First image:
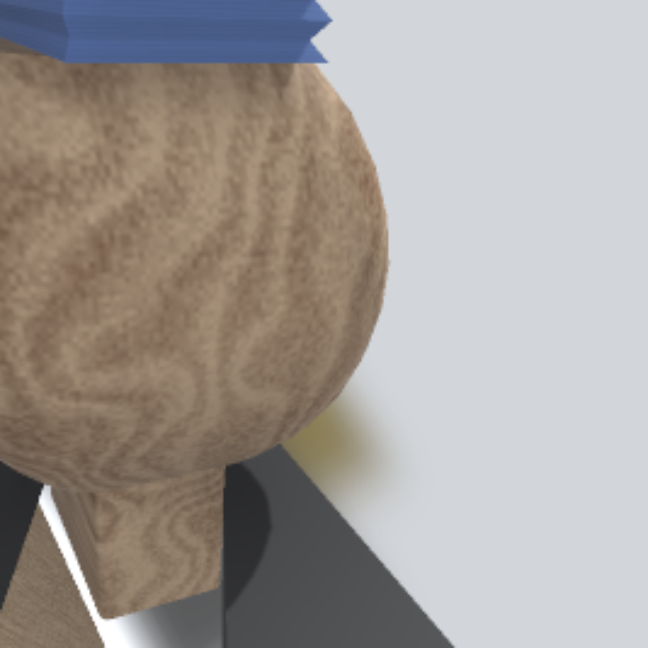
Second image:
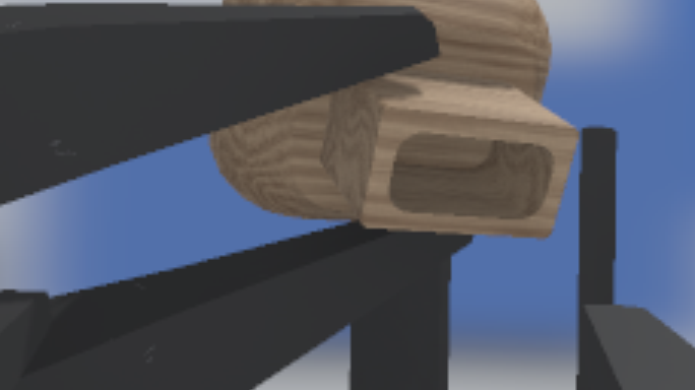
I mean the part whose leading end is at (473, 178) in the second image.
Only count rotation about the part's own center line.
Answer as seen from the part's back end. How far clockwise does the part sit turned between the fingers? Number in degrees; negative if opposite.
-25
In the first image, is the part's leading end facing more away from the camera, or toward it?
Away
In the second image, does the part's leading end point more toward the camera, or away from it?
Toward
